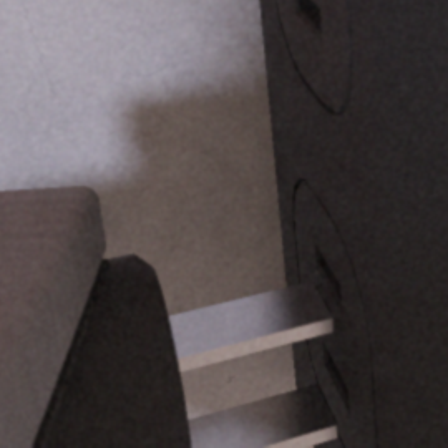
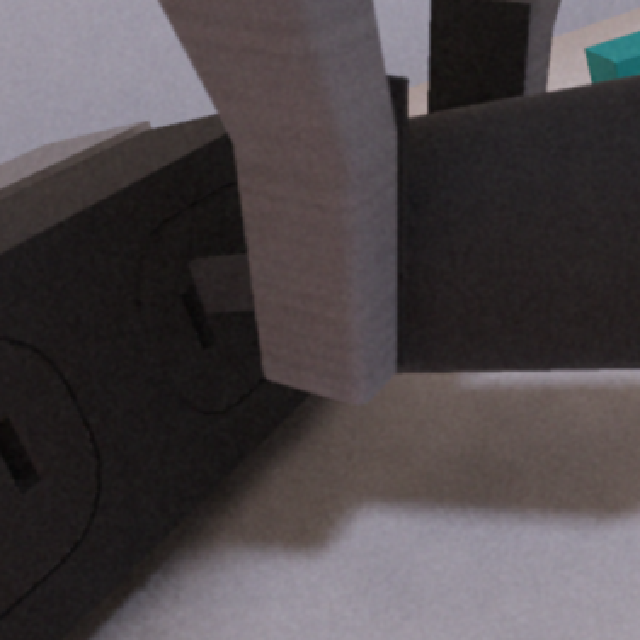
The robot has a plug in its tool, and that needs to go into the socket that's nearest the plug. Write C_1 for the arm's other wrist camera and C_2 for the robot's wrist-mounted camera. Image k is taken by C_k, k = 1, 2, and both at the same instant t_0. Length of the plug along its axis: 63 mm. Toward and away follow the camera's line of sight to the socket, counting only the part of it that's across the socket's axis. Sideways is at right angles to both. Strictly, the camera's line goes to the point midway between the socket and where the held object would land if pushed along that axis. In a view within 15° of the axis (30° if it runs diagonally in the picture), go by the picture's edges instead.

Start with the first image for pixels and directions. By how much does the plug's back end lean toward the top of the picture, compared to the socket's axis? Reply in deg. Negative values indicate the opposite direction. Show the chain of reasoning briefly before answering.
Leading end at [327, 357]
20 mm back along its center line: [128, 412]
If it were straight, that would be at [129, 419]
The difference has a component of 7.4 px toward the top of the picture
At about 11.4 px/mm, that's 7.4 / 11.4 = 0.6 mm
Its back end leans asin(0.6 / 20) = 2° that way, so its leading end points toward the bottom of the picture
Answer: 2
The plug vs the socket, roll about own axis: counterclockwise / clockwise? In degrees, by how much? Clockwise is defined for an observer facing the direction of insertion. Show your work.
Across its leading end, its midline runs from [325, 298] to [329, 415]
Matched to the socket, that would run from [325, 298] to [329, 415]
So it's rolled about 0°
Answer: 0 deg
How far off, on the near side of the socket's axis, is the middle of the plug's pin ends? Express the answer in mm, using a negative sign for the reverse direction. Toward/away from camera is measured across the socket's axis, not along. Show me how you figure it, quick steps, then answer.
The first image: leading end at [327, 357], socket at [332, 327]
The second image: leading end at [232, 264], socket at [231, 295]
Let g be the gap along the axis, d the offset away from the first image's camera, and s the offset downward in the first image
s ≈ 2.7 mm
In the first image it looks 1.2 mm out along the axis: 0.97 g + 0.22 d = 1.2
In the second image it looks -3.8 mm across the axis (down is positive): 0.46 d - 0.89 s = -3.8
Solving: g = 1.9 mm, d = -3.0 mm
Answer: 3.0
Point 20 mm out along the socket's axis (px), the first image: [142, 384]
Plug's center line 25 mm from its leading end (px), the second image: [404, 246]
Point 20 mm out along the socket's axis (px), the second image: [365, 281]
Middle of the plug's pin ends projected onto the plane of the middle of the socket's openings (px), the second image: [220, 265]
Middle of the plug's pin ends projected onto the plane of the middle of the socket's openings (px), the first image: [345, 352]
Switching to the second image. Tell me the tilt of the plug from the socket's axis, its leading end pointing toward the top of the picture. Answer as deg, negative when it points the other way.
1
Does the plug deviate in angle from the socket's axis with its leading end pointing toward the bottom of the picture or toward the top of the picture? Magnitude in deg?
1 deg up
